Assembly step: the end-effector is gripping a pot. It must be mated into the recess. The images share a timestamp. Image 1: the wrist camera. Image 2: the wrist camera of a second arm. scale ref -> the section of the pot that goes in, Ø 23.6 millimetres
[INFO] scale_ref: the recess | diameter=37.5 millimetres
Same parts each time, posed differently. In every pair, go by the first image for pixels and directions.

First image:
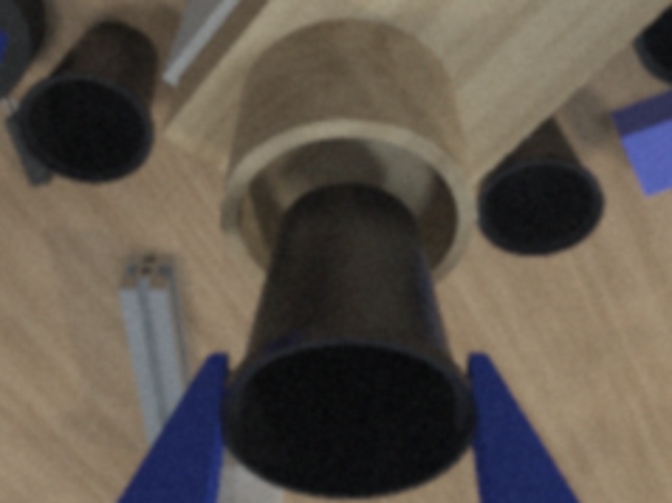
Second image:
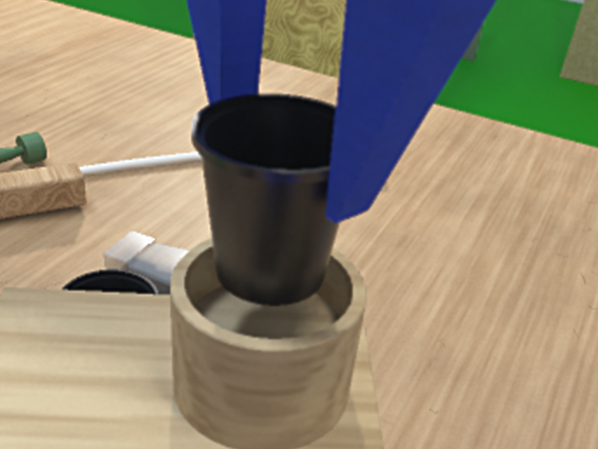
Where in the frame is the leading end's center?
(348, 236)

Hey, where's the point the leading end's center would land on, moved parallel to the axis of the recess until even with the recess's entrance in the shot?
(348, 223)

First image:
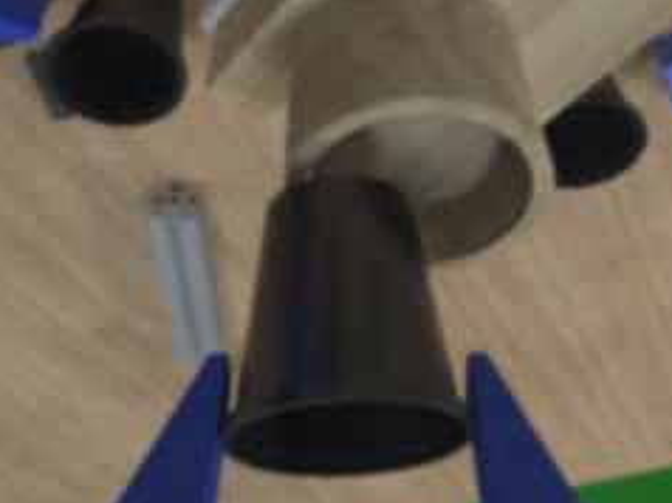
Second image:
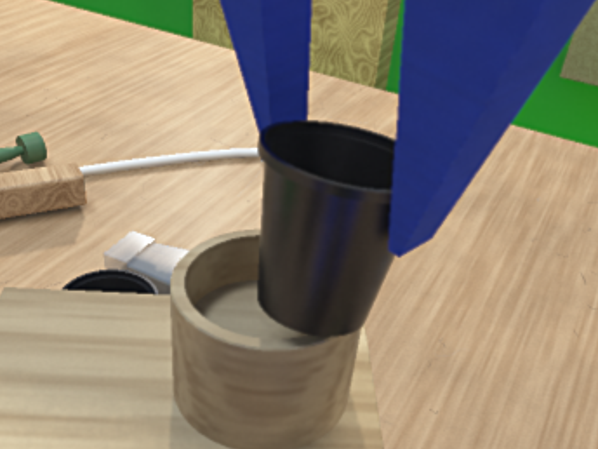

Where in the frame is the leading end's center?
(339, 214)

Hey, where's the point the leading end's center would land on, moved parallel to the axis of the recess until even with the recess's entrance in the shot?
(338, 203)

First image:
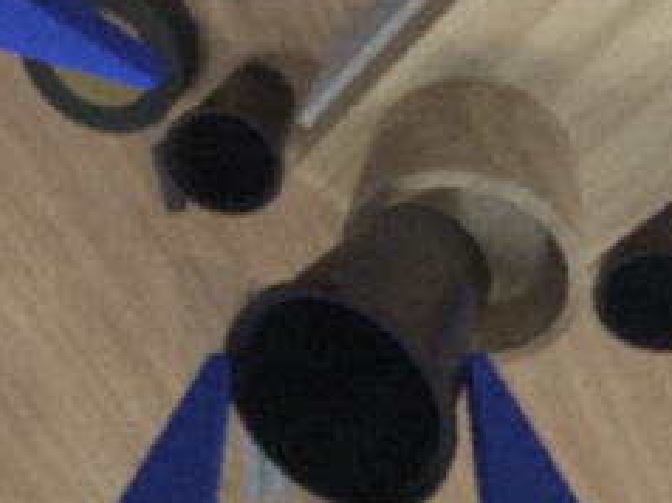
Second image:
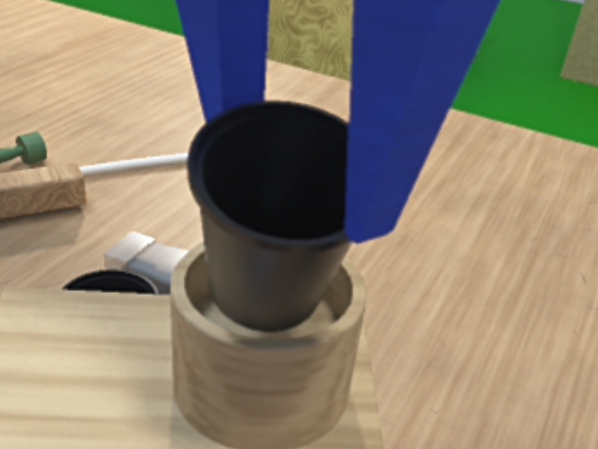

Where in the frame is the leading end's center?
(422, 267)

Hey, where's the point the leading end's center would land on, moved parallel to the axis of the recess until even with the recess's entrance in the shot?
(426, 244)

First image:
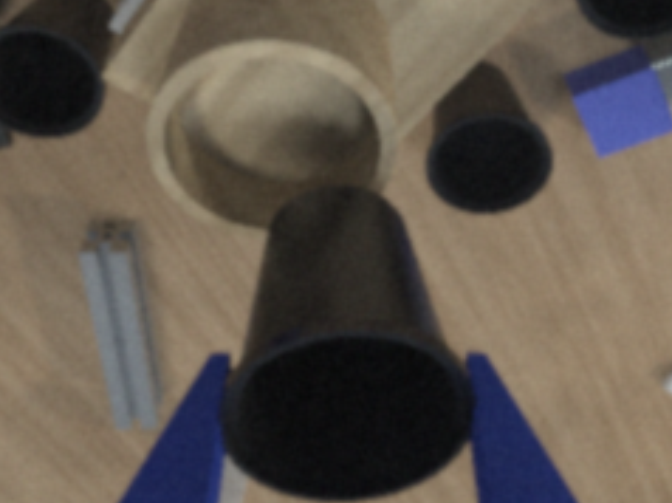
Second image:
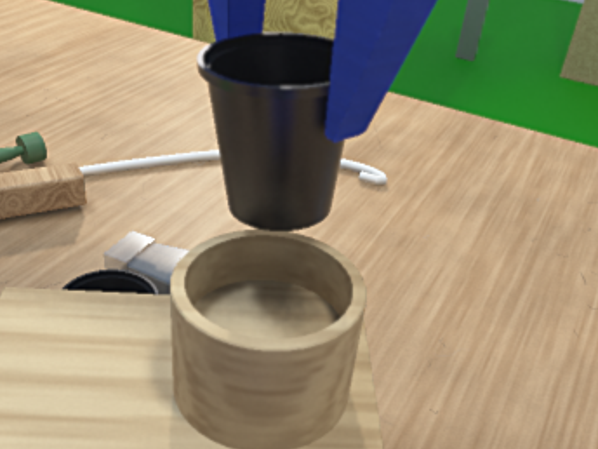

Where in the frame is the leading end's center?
(337, 240)

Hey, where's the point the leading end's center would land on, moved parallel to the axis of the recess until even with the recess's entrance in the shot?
(337, 195)

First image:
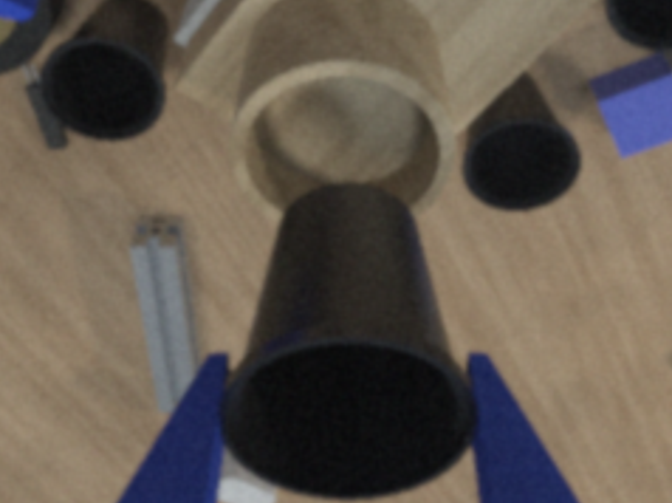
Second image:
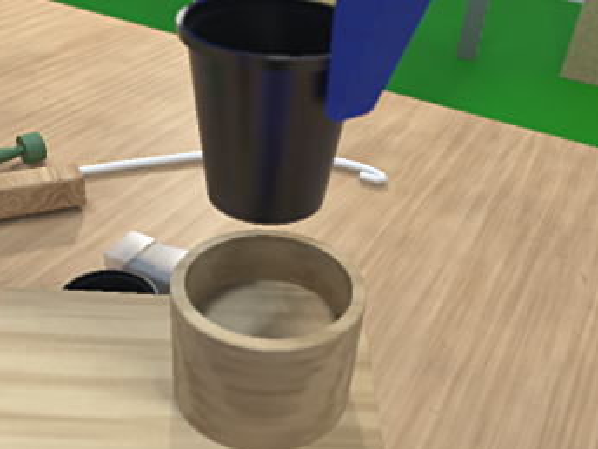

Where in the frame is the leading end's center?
(347, 237)

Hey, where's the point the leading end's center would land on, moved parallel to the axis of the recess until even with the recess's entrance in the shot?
(347, 149)
